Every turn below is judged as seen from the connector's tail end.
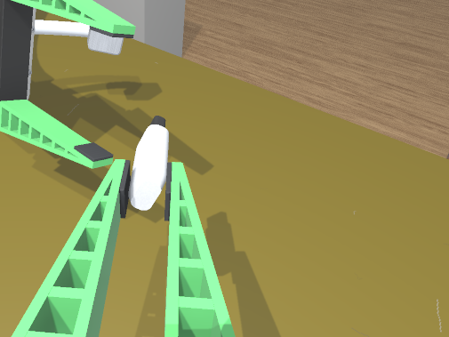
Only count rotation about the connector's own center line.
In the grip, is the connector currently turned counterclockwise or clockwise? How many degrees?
clockwise, 24°
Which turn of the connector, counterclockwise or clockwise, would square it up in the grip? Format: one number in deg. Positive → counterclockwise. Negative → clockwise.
24
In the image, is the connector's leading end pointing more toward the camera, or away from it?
away
